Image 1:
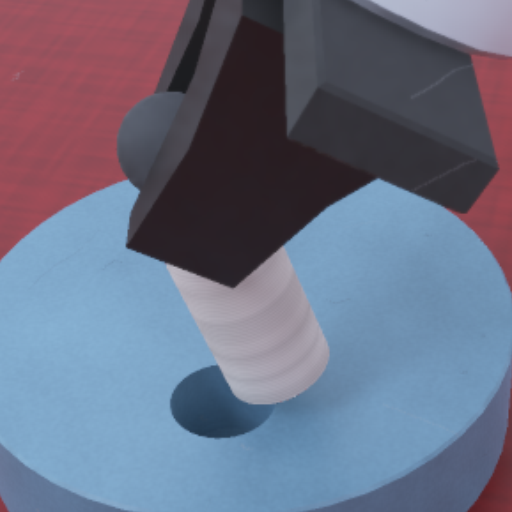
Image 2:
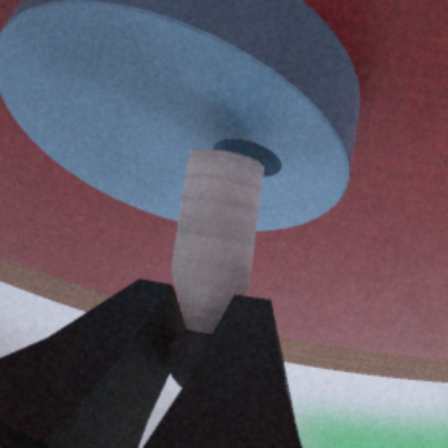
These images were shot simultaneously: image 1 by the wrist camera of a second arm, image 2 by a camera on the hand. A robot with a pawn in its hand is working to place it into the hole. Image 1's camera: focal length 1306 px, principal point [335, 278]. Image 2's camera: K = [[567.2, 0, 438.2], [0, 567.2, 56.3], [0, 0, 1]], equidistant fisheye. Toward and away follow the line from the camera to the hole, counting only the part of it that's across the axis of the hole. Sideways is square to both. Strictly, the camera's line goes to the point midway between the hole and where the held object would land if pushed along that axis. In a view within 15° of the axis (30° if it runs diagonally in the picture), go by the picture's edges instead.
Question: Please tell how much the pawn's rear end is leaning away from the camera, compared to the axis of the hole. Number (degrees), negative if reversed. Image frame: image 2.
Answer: +16
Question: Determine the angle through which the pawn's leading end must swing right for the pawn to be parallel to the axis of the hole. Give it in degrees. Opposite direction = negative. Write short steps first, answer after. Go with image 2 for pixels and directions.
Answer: Leading end at [227, 159]
30 mm back along its center line: [206, 313]
If it were straight, that would be at [189, 306]
The difference has a component of 18.6 px right
At about 5.62 px/mm, that's 18.6 / 5.62 = 3.3 mm
Its rear end leans asin(3.3 / 30) = 6° that way, so its leading end points left
Final answer: +6
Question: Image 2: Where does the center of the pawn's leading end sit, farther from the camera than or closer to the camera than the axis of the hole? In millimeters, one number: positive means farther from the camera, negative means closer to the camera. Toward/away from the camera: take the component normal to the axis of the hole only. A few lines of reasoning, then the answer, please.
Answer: Image 2: leading end at [227, 159], hole at [246, 158]
Image 1: leading end at [280, 368], hole at [223, 400]
Let g be the gap along the axis, d the offset away from image 2's camera, and s the offset to the right in image 2
s ≈ -3.8 mm
In image 2 it looks 1.1 mm out along the axis: 0.88 g + 0.48 d + 0.01 s = 1.1
In image 1 it looks 8.4 mm across the axis (right is positive): -0.86 d - 0.5 s = 8.4
Solving: g = 5.4 mm, d = -7.6 mm
Final answer: -7.6
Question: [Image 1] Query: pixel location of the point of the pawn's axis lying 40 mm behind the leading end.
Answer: [168, 140]
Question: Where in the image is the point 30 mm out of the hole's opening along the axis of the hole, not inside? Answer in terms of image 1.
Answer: [205, 232]
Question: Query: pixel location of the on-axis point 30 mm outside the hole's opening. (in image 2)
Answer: [214, 293]
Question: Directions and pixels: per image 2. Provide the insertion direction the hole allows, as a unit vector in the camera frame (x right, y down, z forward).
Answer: [0.04, -0.74, 0.67]
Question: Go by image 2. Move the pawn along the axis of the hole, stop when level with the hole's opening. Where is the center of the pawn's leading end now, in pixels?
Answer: [233, 136]
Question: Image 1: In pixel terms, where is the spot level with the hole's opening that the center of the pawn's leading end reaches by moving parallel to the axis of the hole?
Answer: [281, 395]
